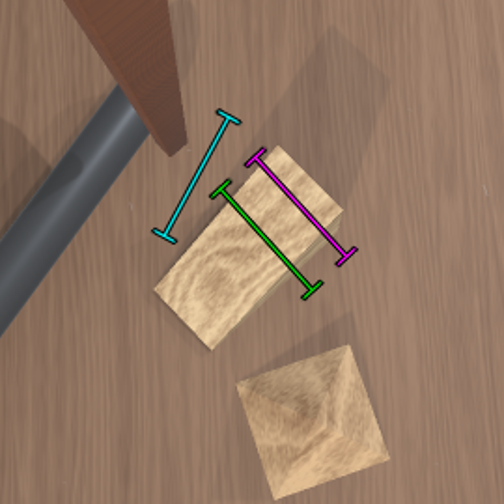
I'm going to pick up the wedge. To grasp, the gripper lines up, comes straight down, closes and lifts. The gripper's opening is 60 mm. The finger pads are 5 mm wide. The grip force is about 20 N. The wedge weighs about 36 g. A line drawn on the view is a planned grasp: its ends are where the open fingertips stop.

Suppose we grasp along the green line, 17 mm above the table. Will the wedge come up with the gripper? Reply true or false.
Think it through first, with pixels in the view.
Open fingertips: [220, 188] and [312, 290]
Way in: clear.
The fingers overlap it by 10 mm from their tips.
Width at the pads: 37 mm
Once gripped, the pads press on it head-on.
Weight: about 36 g
Center of mass: [263, 238], 1 mm horizontally from the middle of where it's gripped
The pads can hold that.
Answer: true
